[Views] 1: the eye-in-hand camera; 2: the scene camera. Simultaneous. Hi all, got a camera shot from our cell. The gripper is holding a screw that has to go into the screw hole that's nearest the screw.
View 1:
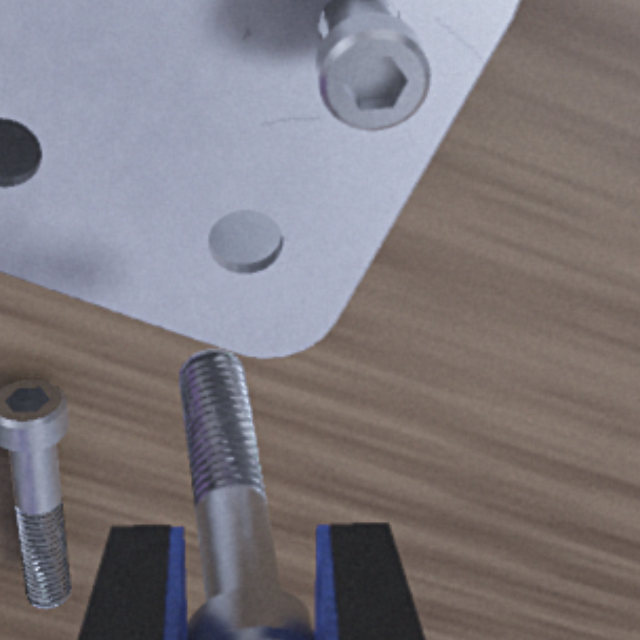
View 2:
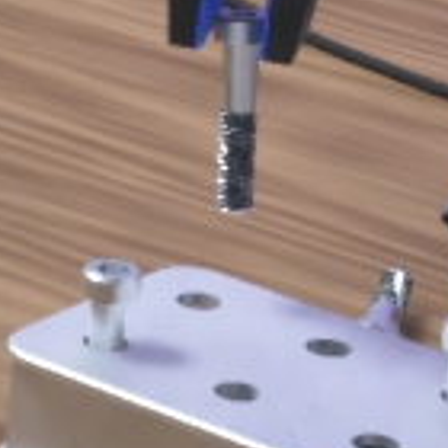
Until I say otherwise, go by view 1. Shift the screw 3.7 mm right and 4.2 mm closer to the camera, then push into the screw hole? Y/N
No. Swing the screw's tail end 5° left and 6° closer to the camera, pivoting on its tip. Then make that move, and push it straight in.

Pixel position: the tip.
(211, 371)

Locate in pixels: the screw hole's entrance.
(245, 242)

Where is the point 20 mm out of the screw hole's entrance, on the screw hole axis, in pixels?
(253, 365)

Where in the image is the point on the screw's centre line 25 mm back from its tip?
(244, 598)

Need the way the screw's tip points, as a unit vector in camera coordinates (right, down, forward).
[-0.13, -0.58, 0.80]

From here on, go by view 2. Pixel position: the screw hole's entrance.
(199, 301)

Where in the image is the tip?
(235, 208)

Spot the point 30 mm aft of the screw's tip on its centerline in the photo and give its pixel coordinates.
(242, 24)

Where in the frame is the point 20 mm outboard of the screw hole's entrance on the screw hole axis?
(211, 185)

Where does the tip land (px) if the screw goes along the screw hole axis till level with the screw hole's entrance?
(225, 295)

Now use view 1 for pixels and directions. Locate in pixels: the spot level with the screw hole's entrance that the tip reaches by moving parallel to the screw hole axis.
(209, 280)

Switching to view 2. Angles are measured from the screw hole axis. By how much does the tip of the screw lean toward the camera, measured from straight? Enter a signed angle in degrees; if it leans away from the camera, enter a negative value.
7°

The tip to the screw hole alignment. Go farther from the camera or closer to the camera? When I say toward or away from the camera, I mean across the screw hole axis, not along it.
Closer

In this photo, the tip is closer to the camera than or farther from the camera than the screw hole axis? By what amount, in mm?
Farther, 3.7 mm
